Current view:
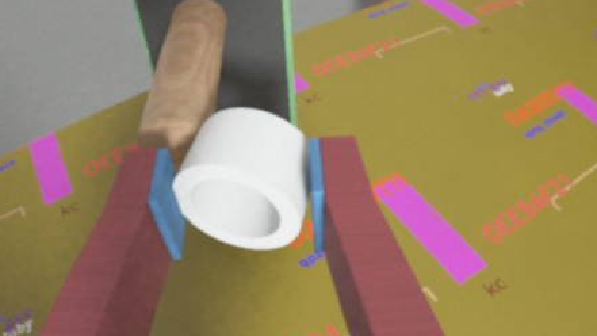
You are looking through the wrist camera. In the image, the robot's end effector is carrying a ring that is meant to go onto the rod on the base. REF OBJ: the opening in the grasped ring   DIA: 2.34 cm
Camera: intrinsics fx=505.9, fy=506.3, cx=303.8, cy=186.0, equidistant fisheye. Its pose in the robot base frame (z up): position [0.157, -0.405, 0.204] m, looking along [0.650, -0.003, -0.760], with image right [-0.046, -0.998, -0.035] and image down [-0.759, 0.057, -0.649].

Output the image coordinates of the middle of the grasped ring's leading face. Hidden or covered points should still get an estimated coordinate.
(257, 154)
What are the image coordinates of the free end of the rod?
(173, 146)
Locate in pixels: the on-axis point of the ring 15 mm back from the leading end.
(239, 197)
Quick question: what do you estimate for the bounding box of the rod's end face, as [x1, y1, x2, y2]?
[137, 118, 210, 171]
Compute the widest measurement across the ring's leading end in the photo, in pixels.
122 px
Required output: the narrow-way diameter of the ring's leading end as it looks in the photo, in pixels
78 px
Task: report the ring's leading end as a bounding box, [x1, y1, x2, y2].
[200, 107, 317, 193]
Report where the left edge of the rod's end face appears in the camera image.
(136, 142)
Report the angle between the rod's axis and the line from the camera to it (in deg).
45.8°
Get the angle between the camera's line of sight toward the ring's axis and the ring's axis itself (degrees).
50.7°
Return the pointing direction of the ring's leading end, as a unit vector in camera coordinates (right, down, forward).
[0.23, -0.76, 0.61]
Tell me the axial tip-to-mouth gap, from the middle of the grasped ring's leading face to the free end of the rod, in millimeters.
4.6 mm
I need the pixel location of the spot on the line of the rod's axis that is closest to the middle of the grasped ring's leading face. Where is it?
(170, 158)
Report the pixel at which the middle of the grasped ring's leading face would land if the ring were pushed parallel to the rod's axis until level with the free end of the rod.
(257, 142)
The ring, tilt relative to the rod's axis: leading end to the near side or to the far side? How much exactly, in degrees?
near side, 5.1°
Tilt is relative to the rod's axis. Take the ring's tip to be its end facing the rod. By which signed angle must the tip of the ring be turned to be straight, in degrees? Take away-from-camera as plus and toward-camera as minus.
+5.1°
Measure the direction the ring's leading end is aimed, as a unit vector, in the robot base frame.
[0.96, -0.28, 0.02]
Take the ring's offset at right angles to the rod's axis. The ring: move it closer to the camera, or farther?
Farther
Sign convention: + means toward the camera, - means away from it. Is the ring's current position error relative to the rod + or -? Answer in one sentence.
The error is +.
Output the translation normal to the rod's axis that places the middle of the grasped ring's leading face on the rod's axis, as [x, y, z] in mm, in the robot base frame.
[0.0, 23.5, 0.6]
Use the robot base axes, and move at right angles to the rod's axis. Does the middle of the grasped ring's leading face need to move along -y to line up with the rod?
no
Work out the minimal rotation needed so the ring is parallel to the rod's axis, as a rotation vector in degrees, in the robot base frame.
[0, 1, 16]
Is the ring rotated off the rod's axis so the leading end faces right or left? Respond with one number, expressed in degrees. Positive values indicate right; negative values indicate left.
15.5
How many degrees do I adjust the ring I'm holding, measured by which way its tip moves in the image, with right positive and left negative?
-15.5°
